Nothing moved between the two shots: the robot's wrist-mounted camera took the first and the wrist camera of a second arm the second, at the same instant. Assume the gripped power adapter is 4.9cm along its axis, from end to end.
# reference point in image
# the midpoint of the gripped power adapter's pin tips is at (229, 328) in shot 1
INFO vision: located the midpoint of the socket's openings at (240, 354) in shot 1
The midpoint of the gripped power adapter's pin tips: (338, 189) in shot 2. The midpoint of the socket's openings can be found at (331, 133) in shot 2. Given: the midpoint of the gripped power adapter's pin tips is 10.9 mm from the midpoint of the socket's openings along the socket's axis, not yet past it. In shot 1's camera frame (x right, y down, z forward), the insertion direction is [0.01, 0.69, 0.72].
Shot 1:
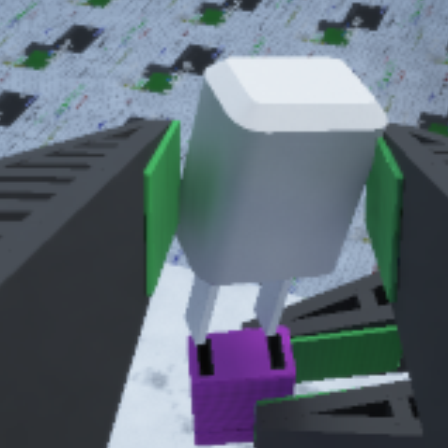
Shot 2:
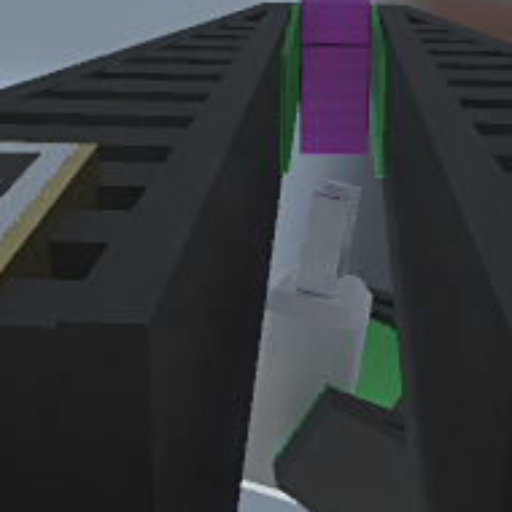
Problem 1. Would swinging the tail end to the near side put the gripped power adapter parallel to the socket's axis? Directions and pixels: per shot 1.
Yes

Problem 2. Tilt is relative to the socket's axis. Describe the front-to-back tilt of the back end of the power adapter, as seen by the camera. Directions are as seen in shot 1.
Leaning away from the camera

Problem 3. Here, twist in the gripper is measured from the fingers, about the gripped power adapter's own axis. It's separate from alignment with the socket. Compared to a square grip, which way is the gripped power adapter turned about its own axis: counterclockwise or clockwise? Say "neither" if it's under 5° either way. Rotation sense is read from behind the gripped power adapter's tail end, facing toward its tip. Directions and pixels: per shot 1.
Counterclockwise

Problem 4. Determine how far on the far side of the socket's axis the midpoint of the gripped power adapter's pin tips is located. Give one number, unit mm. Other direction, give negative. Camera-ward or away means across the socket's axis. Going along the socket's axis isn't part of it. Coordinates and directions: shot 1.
-1.7

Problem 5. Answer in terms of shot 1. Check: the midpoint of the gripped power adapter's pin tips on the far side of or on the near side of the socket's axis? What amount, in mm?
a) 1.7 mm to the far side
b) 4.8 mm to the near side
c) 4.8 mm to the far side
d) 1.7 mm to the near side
d

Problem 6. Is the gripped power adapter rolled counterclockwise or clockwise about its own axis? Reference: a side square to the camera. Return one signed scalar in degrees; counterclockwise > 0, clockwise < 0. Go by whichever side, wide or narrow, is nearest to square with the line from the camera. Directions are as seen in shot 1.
31

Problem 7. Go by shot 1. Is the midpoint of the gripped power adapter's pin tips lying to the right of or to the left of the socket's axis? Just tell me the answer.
Left

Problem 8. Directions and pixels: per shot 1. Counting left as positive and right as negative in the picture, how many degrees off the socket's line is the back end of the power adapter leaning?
-12°

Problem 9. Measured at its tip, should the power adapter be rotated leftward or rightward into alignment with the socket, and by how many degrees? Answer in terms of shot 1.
Rightward, 12°

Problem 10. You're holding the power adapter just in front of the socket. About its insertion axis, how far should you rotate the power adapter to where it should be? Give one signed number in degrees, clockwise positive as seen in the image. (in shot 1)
+13°

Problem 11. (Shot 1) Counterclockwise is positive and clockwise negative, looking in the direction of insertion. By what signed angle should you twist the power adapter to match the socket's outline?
-13°
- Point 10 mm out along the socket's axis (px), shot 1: (240, 322)
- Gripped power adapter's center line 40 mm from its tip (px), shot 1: (285, 133)
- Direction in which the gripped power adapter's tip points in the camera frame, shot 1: [-0.20, 0.81, 0.55]
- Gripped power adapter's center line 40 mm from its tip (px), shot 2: (294, 417)
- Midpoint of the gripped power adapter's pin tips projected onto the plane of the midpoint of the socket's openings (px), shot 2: (339, 129)
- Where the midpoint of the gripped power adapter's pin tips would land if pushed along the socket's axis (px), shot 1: (229, 362)

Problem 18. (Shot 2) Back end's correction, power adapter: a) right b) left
a

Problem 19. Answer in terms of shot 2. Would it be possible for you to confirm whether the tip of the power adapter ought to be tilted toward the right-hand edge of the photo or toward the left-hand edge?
It ought to be tilted toward the left-hand edge.

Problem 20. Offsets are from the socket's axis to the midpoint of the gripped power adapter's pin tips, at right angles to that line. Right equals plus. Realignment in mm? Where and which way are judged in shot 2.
-1.3 mm

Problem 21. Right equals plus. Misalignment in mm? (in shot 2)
1.3 mm
